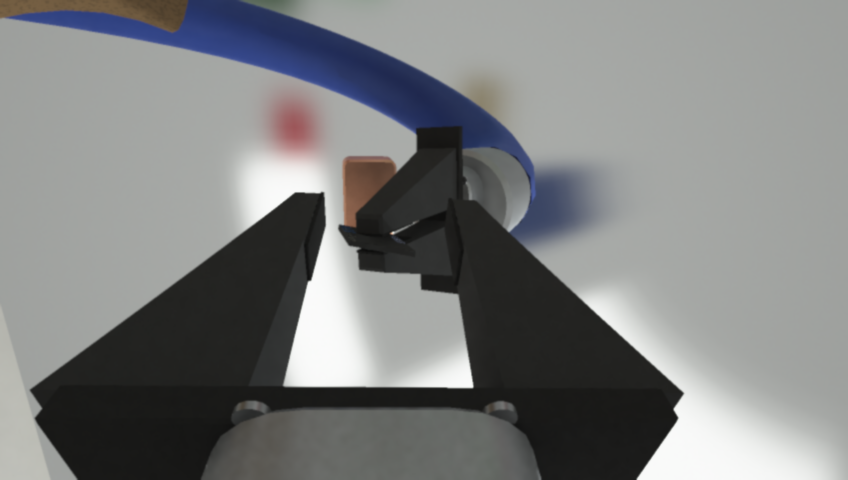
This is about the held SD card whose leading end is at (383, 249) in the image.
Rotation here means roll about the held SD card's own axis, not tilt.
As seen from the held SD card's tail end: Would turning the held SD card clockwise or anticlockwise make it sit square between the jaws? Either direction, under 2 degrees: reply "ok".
Clockwise
